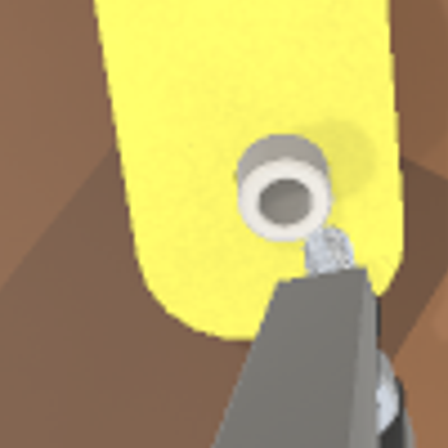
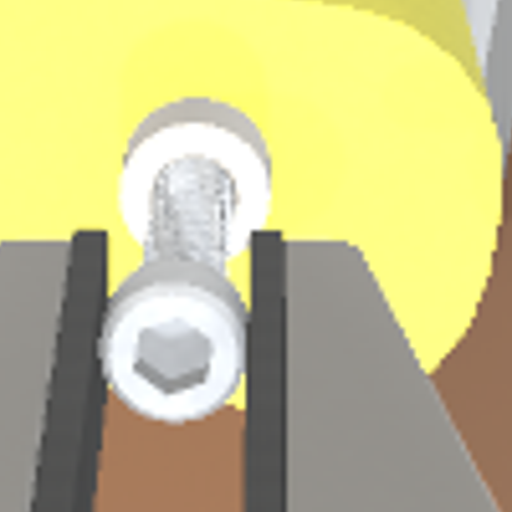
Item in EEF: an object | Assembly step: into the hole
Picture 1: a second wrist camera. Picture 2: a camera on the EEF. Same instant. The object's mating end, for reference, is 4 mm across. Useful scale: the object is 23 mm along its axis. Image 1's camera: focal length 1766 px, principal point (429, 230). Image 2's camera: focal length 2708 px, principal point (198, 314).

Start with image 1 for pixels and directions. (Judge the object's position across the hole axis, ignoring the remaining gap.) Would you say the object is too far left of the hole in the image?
No

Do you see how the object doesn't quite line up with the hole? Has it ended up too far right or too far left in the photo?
It's ended up too far right.
